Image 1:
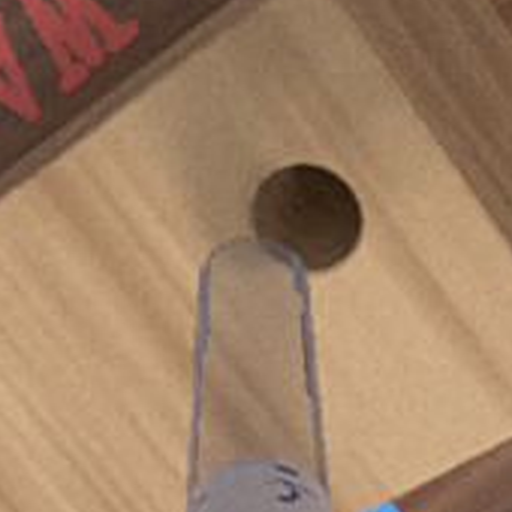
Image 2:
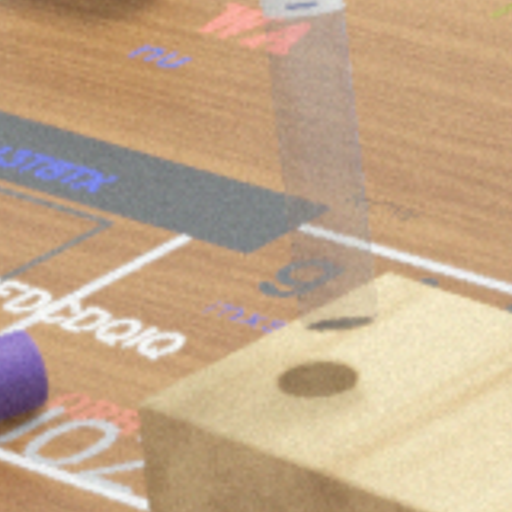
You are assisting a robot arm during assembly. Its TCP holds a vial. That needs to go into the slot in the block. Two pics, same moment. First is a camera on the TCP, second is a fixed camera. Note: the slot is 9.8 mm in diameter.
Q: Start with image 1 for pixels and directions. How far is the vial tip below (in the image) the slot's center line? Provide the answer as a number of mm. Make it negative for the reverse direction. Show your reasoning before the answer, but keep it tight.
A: Tip at [252, 283], slot at [305, 219]
Gap along the axis ≈ 7.8 mm
Pushed straight in, it lands at [275, 248]
Its miss has a component of 31.6 px toward the bottom of the picture
Scale that way ≈ 10.78 px/mm
Offset = 31.6 / 10.78 = 2.9 mm
Final answer: 2.9
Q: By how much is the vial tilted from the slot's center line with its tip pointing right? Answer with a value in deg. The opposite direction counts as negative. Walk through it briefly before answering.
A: Tip at [252, 283]
30 mm back along its center line: [257, 464]
If it were straight, that would be at [141, 459]
The difference has a component of 112.9 px right
At about 14.37 px/mm, that's 112.9 / 14.37 = 7.9 mm
Its back end leans asin(7.9 / 30) = 15° that way, so its tip points left
Final answer: -15
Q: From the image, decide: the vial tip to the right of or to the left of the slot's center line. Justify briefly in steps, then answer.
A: Tip at [252, 283], slot at [305, 219]
Gap along the axis ≈ 7.8 mm
Pushed straight in, it lands at [275, 248]
Its miss has a component of 28.9 px left
Scale that way ≈ 11.3 px/mm
Offset = 28.9 / 11.3 = 2.6 mm
Final answer: Left
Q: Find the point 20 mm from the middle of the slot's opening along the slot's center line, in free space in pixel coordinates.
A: [245, 316]
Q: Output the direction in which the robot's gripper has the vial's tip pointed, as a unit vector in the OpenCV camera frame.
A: [0.03, -0.48, 0.88]
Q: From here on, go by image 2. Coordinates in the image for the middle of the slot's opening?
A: [317, 377]
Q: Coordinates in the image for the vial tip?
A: [340, 324]
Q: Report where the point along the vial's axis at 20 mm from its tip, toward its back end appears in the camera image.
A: [320, 156]
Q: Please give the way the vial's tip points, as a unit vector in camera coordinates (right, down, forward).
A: [0.11, 0.97, 0.20]
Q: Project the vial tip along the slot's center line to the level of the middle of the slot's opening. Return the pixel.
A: [345, 383]
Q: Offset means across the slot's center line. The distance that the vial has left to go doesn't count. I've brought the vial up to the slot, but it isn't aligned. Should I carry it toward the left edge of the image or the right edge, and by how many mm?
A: The left edge, 3.2 mm
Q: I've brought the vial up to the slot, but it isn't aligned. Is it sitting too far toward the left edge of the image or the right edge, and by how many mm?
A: The right edge, 3.2 mm
